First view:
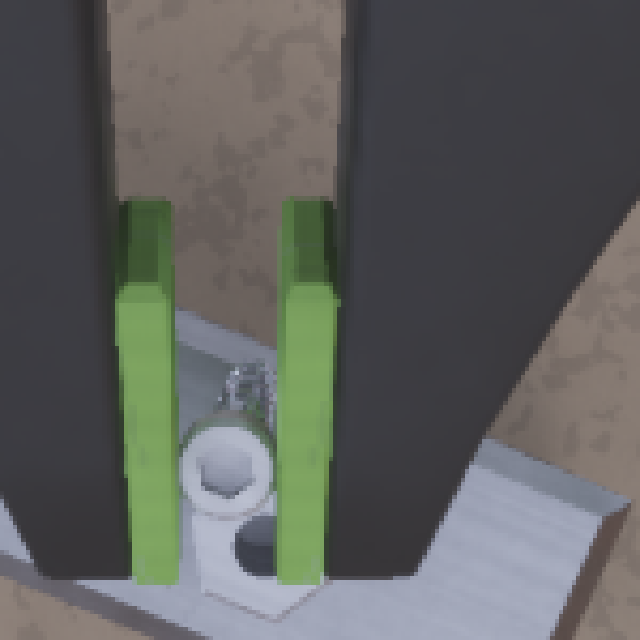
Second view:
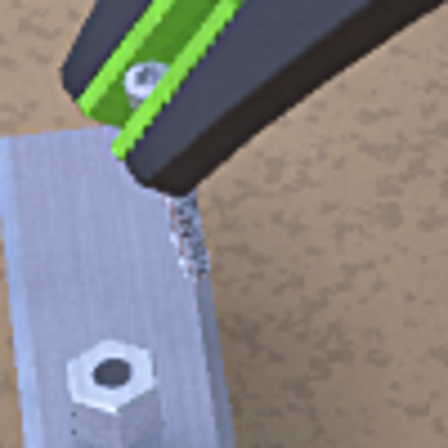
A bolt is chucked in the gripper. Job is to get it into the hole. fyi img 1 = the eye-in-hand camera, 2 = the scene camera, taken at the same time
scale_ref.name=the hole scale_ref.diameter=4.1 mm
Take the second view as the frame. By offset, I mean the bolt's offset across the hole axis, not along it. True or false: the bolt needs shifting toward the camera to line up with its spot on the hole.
True
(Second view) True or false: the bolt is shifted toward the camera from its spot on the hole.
False
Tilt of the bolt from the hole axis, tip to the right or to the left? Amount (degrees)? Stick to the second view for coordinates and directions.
Right, 7°
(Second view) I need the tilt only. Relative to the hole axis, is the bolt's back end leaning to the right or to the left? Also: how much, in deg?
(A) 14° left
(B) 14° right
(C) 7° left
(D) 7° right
C
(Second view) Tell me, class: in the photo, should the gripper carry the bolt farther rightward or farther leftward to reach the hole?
It should carry it farther leftward.
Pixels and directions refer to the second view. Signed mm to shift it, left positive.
9.2 mm
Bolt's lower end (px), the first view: (253, 384)
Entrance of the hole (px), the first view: (265, 546)
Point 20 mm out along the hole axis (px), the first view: (268, 590)
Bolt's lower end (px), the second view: (196, 270)
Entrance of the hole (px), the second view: (112, 373)
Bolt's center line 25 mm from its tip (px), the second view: (152, 95)
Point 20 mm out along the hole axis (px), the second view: (98, 236)
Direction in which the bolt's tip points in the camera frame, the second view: [0.13, 0.69, 0.72]
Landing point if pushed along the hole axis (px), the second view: (200, 327)
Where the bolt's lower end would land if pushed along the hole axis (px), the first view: (253, 380)
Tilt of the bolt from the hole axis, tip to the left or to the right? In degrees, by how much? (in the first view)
Right, 3°
